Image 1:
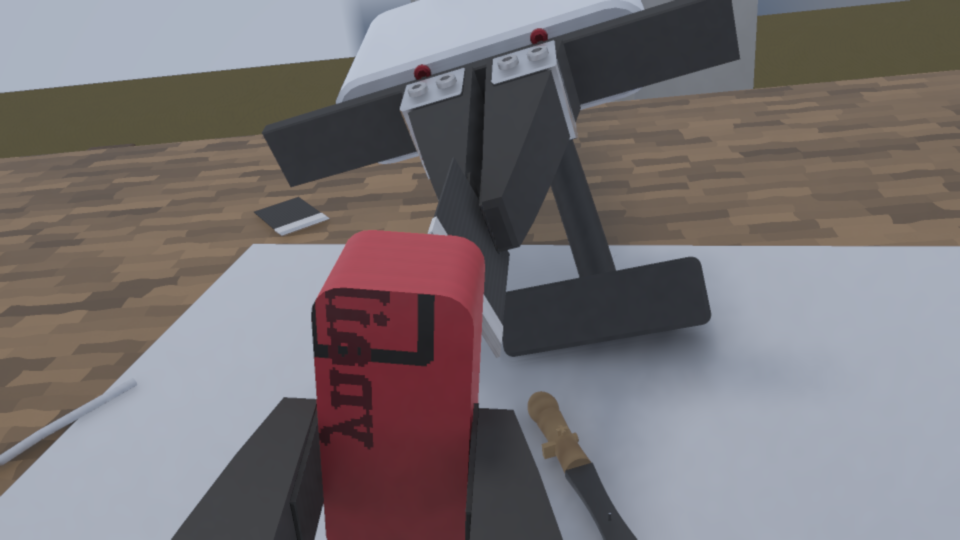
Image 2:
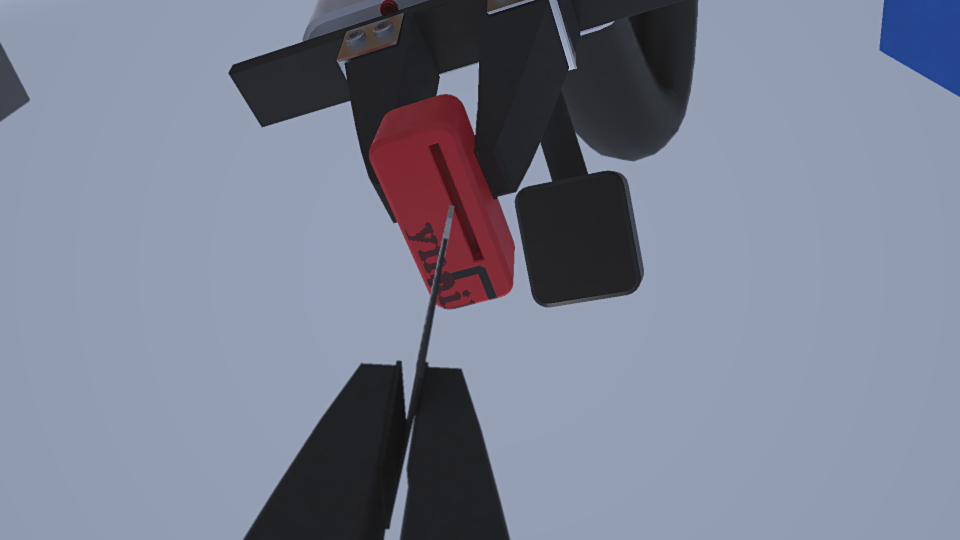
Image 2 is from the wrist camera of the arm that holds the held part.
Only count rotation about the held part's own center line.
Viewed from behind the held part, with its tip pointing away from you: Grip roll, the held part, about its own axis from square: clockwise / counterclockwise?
clockwise
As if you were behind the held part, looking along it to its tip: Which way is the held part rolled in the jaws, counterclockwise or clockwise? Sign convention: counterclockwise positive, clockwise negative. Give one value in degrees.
-11
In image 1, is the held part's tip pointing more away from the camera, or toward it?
toward
